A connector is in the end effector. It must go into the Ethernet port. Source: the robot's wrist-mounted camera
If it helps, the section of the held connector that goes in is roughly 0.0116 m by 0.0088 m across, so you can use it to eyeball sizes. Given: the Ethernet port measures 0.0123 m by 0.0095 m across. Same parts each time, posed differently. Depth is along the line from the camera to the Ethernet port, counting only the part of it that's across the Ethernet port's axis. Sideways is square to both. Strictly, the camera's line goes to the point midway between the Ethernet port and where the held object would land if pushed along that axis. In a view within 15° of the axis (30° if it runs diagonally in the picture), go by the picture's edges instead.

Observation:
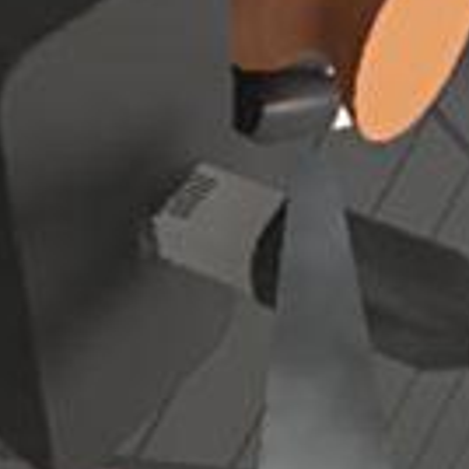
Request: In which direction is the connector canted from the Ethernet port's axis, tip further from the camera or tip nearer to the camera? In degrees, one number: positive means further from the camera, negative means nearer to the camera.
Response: -1.6
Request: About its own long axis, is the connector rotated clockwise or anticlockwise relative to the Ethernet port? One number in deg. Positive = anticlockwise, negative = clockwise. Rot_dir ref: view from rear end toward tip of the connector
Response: 0.1
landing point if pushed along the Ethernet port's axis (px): (173, 204)
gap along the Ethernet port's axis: 1 mm

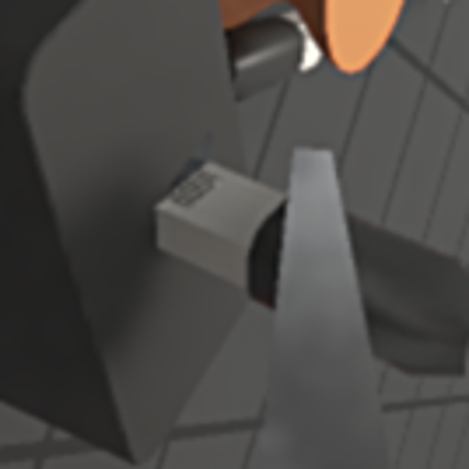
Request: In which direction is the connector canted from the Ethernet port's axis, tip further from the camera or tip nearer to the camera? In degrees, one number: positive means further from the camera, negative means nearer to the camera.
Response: 2.8
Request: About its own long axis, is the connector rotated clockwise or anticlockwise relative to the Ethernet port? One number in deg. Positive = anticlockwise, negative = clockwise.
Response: -13.4
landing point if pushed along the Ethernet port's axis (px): (176, 201)
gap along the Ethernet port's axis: 1 mm

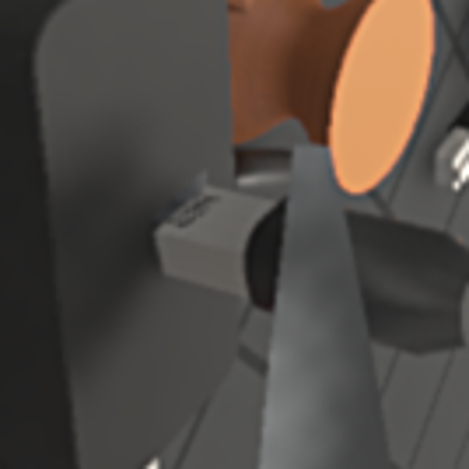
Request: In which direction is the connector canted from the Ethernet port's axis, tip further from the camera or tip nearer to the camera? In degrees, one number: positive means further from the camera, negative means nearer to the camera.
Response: 7.6
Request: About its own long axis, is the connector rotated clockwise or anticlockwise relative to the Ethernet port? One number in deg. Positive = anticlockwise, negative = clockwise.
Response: 0.0
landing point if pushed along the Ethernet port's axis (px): (172, 223)
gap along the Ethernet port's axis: 2 mm

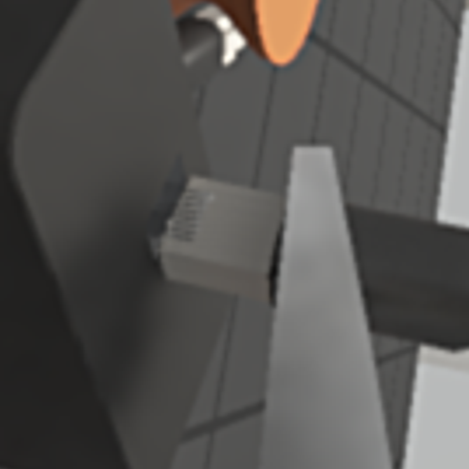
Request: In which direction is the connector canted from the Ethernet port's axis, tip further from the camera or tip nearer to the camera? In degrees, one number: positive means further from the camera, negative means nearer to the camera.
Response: -2.4
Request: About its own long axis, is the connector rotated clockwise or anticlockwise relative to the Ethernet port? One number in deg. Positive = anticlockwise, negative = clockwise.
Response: 1.7
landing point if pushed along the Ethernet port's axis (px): (164, 223)
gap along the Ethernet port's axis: 2 mm

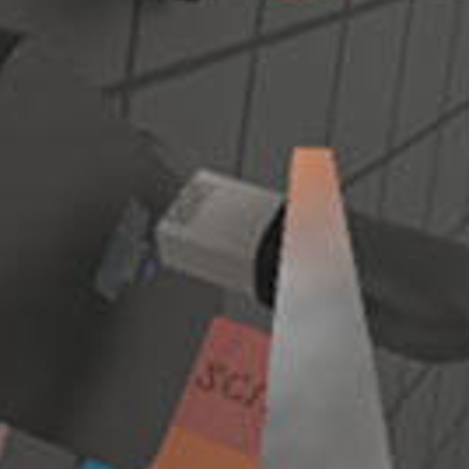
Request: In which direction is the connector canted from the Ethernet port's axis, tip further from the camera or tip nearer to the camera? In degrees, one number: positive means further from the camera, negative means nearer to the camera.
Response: 0.3
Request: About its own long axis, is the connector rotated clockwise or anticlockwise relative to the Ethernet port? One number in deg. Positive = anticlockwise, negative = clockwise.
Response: -26.1
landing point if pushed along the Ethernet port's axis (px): (145, 204)
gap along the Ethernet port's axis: 5 mm

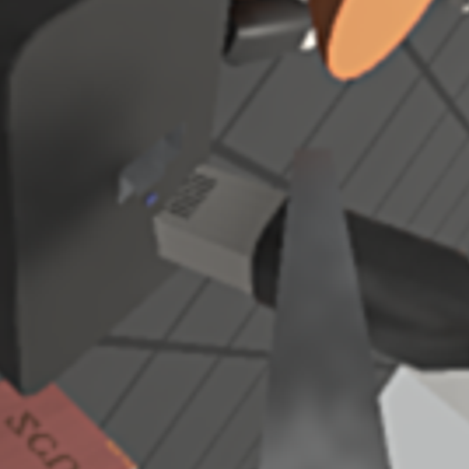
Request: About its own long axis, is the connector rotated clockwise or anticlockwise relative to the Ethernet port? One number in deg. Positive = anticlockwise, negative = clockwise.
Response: -2.7
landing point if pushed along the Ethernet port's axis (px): (130, 166)
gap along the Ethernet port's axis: 10 mm

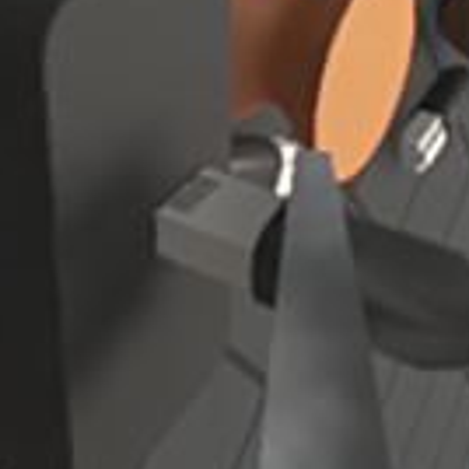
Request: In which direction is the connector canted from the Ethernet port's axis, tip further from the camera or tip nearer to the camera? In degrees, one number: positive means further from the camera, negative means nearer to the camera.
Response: 0.0
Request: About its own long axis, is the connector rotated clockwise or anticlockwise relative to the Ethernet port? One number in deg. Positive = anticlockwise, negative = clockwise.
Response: 0.0
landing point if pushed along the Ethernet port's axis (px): (179, 208)
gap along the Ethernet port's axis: 0 mm

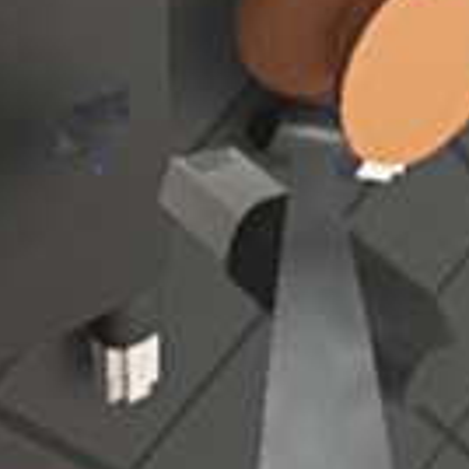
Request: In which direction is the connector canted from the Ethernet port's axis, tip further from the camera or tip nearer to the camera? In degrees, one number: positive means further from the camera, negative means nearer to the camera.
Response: -6.1
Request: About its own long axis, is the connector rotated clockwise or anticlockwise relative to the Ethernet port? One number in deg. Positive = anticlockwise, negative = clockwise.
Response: -16.9
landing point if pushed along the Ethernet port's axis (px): (119, 104)
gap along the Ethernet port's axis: 21 mm
